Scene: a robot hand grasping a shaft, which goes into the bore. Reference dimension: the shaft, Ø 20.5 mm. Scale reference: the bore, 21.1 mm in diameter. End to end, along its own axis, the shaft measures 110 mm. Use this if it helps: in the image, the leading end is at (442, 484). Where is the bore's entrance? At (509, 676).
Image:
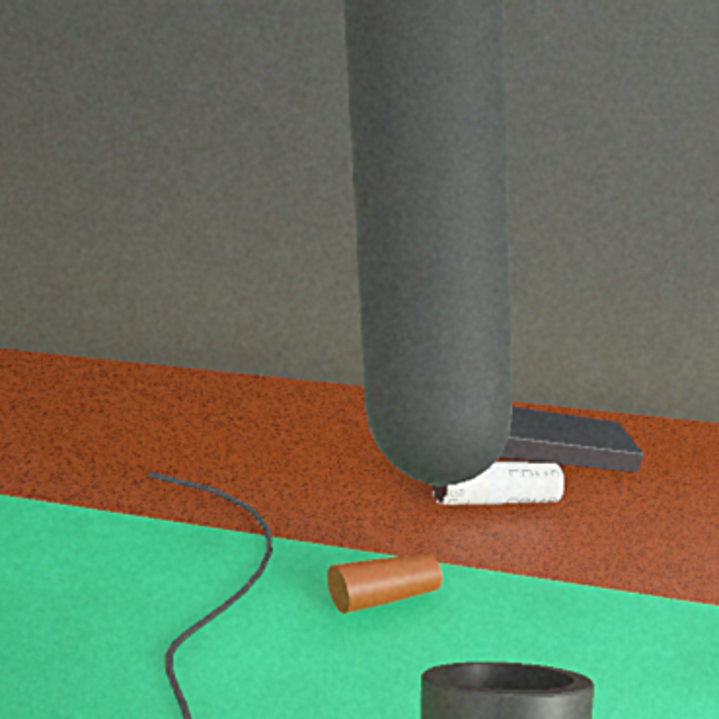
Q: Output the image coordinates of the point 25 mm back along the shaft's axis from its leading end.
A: (436, 297)
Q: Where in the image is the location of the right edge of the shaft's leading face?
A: (456, 484)
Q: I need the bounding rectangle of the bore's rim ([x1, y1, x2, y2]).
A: [443, 664, 574, 690]
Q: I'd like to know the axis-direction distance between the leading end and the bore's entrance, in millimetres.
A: 28.6 mm
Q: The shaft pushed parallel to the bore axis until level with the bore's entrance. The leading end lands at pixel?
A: (437, 676)
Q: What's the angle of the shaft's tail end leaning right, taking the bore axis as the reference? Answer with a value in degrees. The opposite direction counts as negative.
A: -4
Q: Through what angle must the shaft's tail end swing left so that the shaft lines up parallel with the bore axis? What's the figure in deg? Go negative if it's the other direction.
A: -4
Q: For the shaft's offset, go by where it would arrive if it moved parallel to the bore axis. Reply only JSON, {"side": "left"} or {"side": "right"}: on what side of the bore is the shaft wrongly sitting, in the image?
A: {"side": "left"}
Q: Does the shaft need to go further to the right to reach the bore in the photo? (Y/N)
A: Y
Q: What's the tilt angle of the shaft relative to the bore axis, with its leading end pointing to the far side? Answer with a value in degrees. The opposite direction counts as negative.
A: -4
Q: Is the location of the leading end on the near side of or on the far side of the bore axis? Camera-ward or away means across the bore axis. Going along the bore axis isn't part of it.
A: Near side
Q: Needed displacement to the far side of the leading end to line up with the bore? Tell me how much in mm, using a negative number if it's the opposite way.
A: 3.1
